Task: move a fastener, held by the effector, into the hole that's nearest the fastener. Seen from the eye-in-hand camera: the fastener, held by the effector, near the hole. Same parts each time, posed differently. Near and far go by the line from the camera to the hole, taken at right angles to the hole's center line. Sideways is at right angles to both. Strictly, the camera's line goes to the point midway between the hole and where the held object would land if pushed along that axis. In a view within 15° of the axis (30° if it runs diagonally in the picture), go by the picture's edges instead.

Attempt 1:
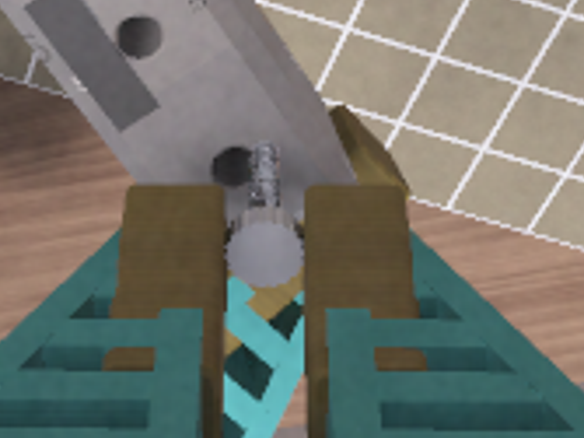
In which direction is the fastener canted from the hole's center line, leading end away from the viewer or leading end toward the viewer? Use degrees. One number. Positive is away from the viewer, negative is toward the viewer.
-2
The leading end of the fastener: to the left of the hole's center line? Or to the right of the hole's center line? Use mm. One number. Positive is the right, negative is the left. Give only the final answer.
3
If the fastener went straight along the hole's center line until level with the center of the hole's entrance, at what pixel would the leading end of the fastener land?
(264, 151)
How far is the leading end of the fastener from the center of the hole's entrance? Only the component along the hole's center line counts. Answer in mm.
0 mm

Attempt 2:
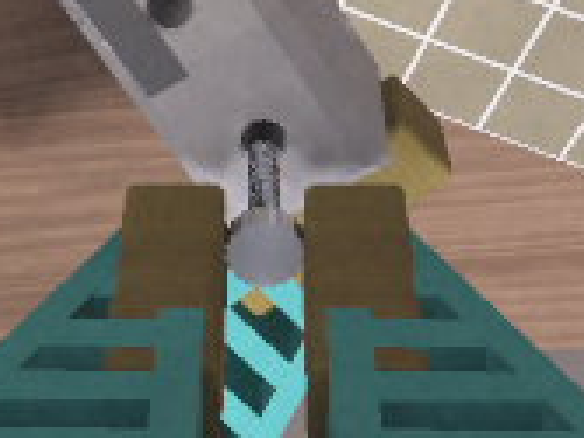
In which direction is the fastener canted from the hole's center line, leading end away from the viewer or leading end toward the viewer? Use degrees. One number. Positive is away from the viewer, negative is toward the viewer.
0
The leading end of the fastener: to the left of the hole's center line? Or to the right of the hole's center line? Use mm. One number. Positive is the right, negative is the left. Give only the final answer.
0
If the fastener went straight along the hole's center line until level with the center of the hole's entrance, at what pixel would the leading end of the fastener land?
(263, 141)
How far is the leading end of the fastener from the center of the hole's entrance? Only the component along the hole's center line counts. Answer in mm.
2 mm

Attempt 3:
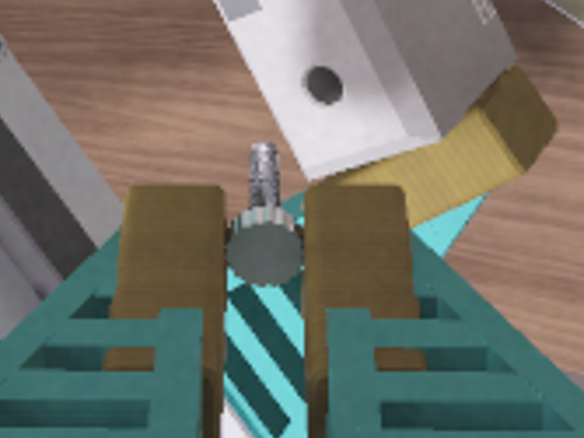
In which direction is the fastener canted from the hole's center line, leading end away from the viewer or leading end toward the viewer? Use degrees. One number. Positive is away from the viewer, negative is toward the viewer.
19
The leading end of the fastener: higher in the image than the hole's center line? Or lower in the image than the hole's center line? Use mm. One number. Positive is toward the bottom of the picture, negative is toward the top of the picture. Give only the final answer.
1
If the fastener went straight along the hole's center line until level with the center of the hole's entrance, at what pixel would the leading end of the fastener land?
(332, 90)
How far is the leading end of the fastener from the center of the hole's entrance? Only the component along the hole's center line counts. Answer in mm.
15 mm

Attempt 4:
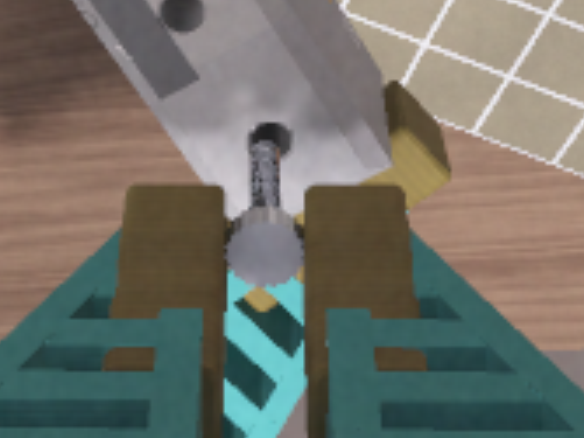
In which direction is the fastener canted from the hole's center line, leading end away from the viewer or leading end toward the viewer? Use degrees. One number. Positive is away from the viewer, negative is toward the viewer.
0
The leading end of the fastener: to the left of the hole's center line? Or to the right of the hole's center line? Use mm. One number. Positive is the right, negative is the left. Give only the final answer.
-1
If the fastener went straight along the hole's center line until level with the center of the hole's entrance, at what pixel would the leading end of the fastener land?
(265, 117)
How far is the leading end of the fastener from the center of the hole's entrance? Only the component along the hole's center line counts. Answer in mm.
7 mm
